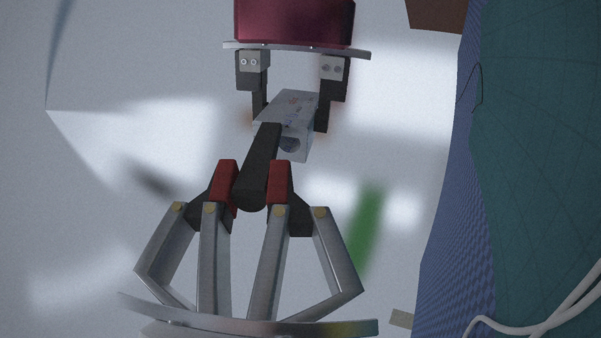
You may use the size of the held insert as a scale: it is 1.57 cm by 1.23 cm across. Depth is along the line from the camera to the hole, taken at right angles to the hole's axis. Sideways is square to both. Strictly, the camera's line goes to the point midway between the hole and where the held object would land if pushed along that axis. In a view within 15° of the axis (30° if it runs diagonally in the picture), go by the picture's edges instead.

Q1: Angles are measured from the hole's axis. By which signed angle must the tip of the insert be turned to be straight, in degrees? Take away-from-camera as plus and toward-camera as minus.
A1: -12.1°
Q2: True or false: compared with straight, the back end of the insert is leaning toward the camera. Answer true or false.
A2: true
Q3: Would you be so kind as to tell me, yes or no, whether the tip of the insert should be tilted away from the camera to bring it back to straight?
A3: No
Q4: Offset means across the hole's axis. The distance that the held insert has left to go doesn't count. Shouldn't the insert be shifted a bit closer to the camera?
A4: No
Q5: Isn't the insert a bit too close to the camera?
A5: Yes
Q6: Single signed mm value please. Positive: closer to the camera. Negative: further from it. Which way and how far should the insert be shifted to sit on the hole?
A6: -5.1
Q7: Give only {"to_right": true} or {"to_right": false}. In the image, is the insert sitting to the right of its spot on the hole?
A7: {"to_right": false}
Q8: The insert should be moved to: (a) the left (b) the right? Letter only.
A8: b
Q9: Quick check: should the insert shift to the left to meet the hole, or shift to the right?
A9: It should shift to the right.
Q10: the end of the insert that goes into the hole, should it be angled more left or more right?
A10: right
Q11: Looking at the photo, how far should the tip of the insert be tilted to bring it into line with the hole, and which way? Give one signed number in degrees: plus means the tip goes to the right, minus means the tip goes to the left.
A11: 7.1°
